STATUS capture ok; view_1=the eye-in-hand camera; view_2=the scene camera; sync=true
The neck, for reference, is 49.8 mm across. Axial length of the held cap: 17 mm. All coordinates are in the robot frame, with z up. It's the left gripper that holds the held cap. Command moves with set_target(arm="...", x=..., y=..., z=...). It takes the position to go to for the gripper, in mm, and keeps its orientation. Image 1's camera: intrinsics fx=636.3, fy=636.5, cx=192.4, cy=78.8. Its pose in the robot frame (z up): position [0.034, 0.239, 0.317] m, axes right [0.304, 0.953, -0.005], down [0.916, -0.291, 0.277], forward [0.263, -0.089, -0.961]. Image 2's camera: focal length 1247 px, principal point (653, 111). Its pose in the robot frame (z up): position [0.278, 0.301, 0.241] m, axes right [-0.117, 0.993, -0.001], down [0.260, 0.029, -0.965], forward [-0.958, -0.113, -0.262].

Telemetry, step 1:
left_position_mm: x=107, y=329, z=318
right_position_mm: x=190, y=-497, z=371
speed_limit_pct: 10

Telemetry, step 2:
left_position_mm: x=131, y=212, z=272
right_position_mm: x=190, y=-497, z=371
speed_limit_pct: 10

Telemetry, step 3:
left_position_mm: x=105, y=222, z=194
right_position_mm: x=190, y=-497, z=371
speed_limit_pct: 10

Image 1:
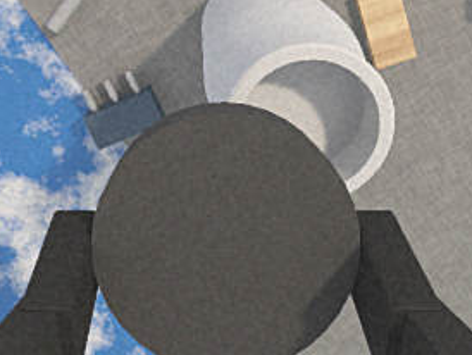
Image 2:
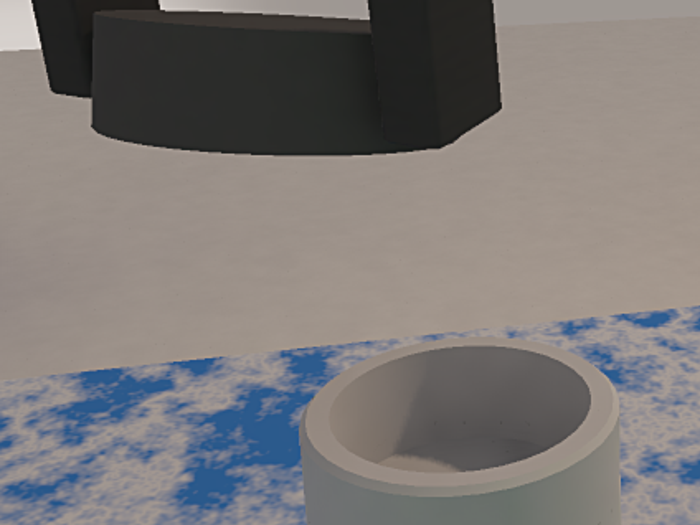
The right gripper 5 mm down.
set_target(arm="right", x=190, y=-497, z=366)

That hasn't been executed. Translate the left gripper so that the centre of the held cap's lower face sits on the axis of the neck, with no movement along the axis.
set_target(arm="left", x=108, y=249, z=194)
